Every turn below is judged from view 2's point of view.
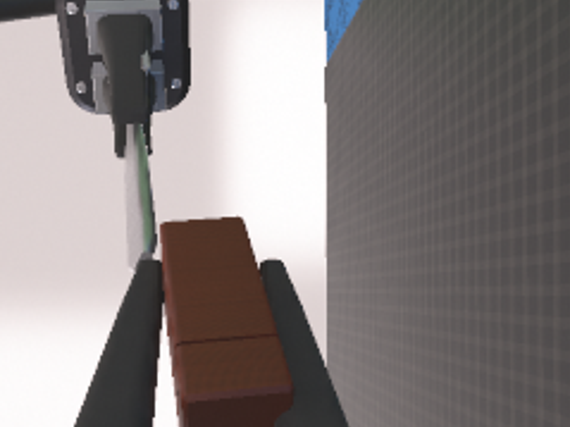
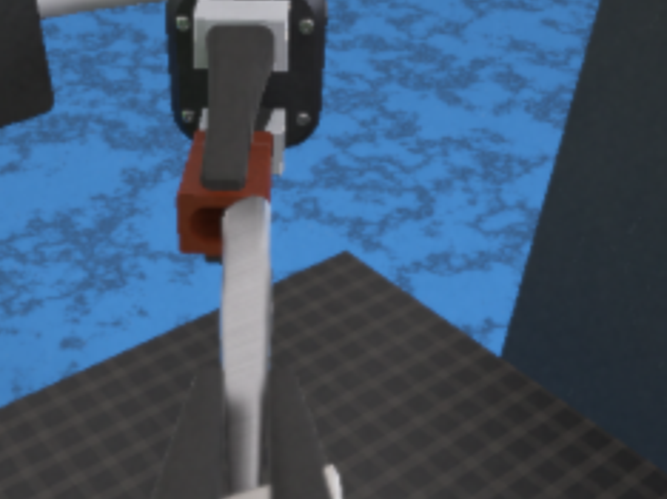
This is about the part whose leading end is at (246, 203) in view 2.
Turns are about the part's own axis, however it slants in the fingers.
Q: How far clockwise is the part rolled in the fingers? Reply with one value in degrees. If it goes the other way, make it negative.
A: -24
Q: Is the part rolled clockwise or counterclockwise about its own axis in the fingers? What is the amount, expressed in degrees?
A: counterclockwise, 24 degrees
